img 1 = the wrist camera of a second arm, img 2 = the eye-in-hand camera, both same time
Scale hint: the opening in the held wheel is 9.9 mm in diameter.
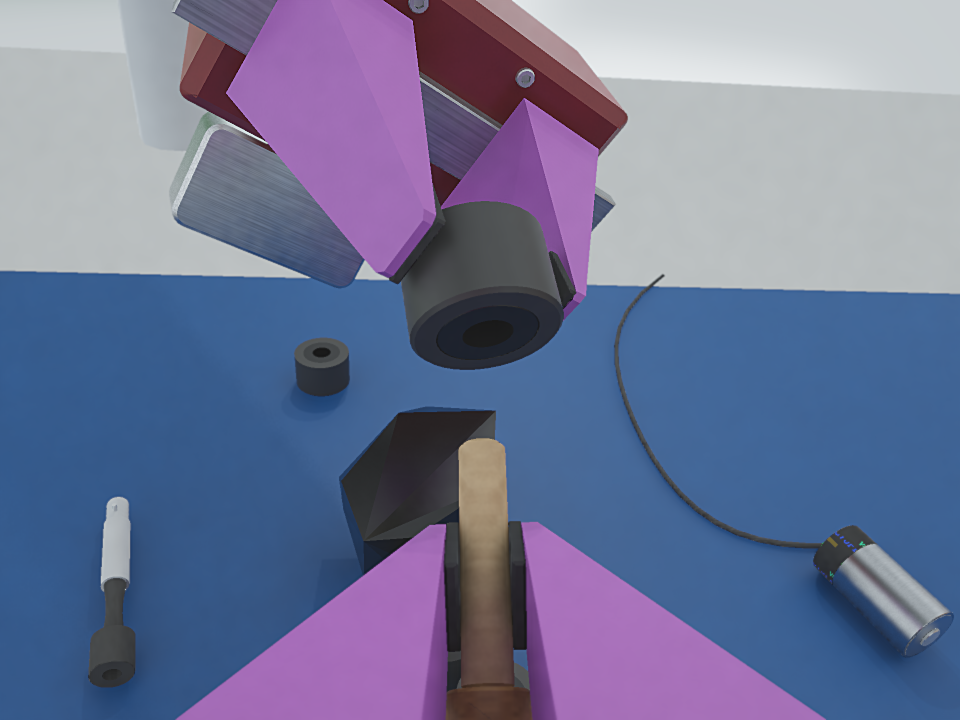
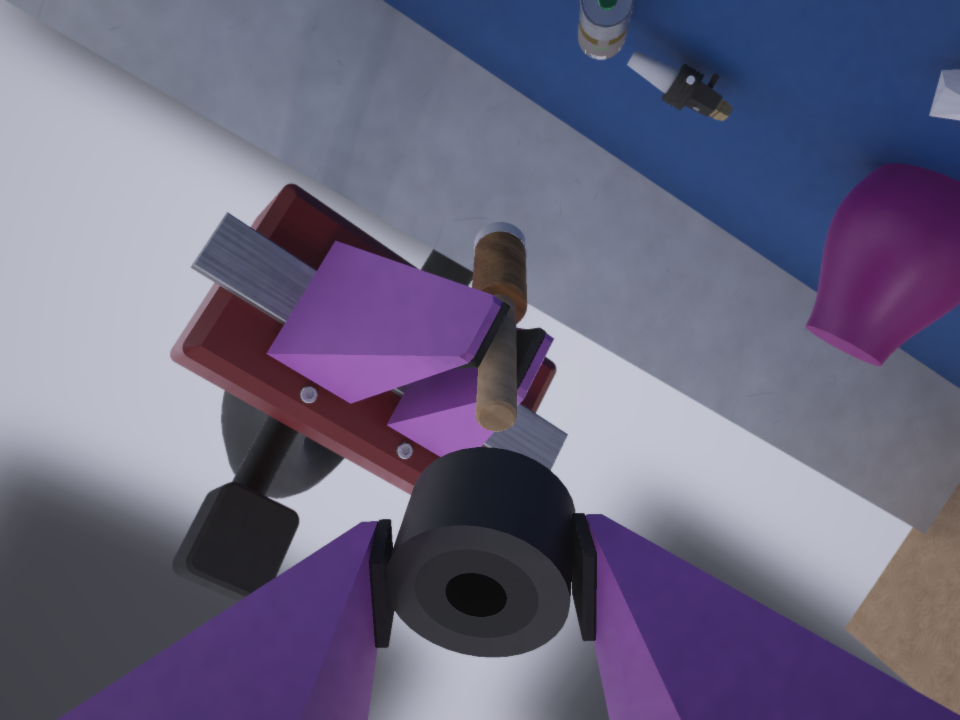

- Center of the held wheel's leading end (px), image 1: (488, 334)
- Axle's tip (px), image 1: (481, 445)
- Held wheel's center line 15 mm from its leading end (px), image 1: (474, 269)
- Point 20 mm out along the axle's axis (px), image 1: (479, 348)
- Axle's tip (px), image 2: (496, 418)
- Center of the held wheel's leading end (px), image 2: (493, 510)
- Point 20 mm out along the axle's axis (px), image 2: (494, 491)
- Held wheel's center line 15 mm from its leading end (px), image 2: (480, 572)
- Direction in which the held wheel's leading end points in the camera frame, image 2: [0.15, -0.52, 0.84]
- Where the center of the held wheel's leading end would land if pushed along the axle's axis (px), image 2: (495, 429)
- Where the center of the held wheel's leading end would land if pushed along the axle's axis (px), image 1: (491, 440)

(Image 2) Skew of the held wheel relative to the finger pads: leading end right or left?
Right

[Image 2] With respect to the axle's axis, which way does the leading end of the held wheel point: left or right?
Right

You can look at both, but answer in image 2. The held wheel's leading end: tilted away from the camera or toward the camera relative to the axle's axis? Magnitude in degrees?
Away, 5 degrees

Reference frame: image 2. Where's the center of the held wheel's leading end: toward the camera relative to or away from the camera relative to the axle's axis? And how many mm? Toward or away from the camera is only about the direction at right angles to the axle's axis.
Away, 3.0 mm

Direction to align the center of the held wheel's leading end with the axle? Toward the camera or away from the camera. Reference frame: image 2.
Toward
